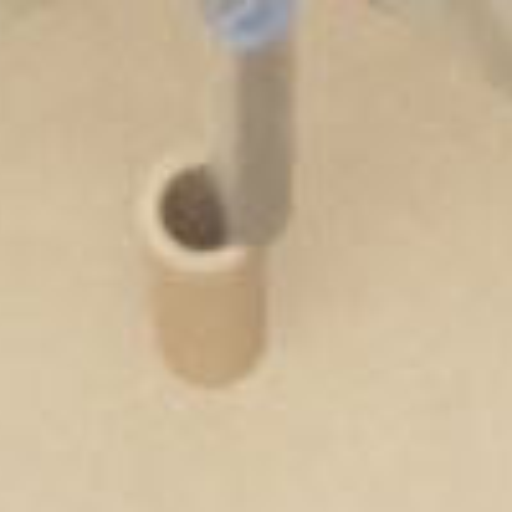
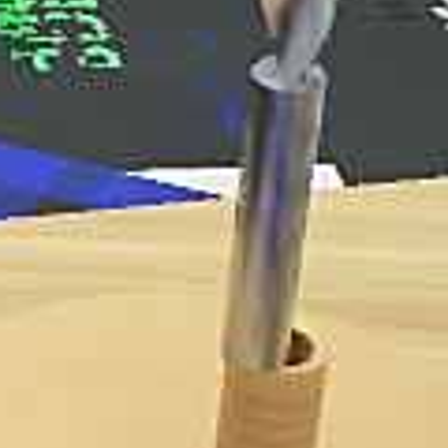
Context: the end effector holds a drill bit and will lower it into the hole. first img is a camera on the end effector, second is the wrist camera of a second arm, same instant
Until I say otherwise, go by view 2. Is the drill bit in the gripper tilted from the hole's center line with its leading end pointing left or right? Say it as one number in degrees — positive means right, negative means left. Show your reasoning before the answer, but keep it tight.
Leading end at [253, 357]
30 mm back along its center line: [288, 81]
If it were straight, that would be at [289, 79]
The difference has a component of 0.7 px left
At about 11.56 px/mm, that's 0.7 / 11.56 = 0.1 mm
Its top leans asin(0.1 / 30) = 0° that way
Final answer: 0

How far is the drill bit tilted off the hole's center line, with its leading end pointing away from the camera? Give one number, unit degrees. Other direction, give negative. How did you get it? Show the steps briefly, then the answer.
If it were straight, the drill bit would be seen about 54° from end-on
It's seen about 53° from end-on
Its top leans 54 - 53 = 1° toward the camera, so its leading end points away from the camera
Final answer: +1

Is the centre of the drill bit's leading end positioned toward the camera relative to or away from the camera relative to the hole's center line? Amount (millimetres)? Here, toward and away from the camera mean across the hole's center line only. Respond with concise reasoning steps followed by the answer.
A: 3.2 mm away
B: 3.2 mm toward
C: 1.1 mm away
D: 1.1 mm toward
View 2: leading end at [253, 357], hole at [278, 342]
View 1: leading end at [250, 211], hole at [202, 206]
Let g be the gap along the axis, d the offset away from view 2's camera, and s the offset to the right in view 2
s ≈ -2.2 mm
In view 2 it looks -1.7 mm out along the axis: 0.82 g + 0.58 d = -1.7
In view 1 it looks 3.8 mm across the axis (right is positive): -0.92 d - 0.38 s = 3.8
Solving: g = 0.2 mm, d = -3.2 mm
Final answer: B
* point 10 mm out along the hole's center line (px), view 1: [197, 145]
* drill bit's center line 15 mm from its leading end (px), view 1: [250, 116]
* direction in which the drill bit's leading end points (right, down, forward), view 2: [-0.04, 0.87, 0.49]
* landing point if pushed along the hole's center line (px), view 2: [253, 358]
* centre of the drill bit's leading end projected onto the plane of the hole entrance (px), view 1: [250, 212]
